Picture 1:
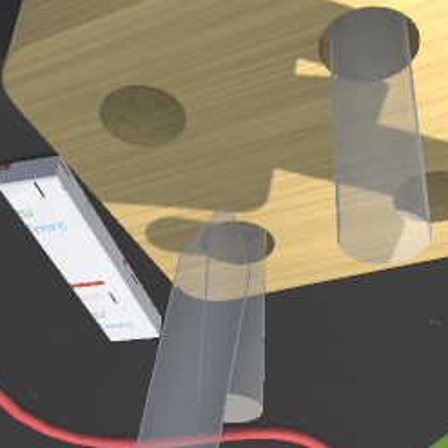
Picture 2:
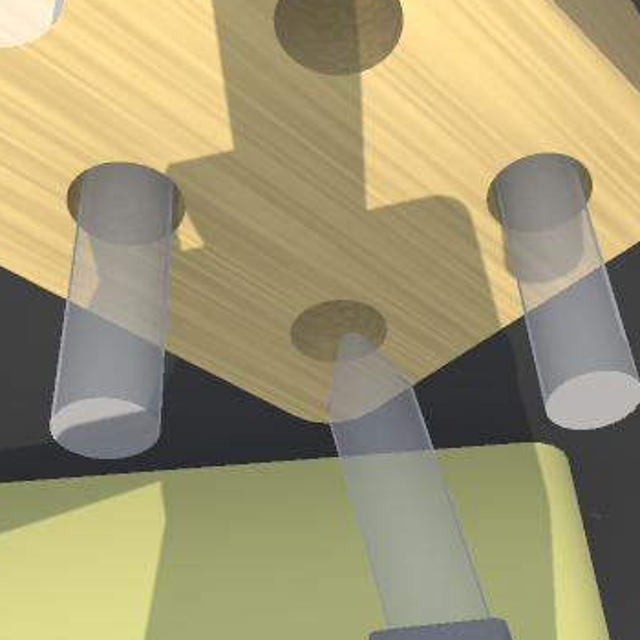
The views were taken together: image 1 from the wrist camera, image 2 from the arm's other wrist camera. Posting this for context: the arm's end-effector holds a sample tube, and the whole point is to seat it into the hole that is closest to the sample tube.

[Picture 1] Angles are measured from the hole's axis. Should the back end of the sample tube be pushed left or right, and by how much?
Right, 7°
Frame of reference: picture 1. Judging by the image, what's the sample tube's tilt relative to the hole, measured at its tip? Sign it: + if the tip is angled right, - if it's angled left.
7°
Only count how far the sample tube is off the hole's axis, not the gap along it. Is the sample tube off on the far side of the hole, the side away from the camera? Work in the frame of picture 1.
Yes
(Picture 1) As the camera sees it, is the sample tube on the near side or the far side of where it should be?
the far side
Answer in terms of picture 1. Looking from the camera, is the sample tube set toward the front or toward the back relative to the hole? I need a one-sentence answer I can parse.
It is set toward the back.
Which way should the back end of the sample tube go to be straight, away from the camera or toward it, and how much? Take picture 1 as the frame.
Toward the camera, 9 degrees.
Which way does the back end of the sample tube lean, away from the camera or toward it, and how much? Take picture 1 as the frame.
Away from the camera, 9 degrees.
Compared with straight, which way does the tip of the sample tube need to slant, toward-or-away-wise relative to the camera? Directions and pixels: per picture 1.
Away from the camera
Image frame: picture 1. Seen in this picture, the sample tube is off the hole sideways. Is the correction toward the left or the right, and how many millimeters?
Toward the left, 15.4 mm
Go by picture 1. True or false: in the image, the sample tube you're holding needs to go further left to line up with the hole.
True
